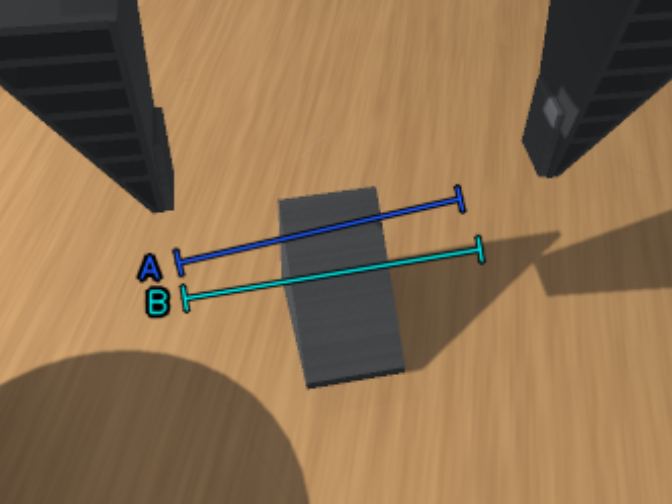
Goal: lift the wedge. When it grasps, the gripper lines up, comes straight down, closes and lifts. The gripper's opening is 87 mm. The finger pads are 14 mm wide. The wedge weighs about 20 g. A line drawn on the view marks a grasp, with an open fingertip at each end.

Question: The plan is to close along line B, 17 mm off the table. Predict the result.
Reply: It's held firmly, and lifts cleanly.
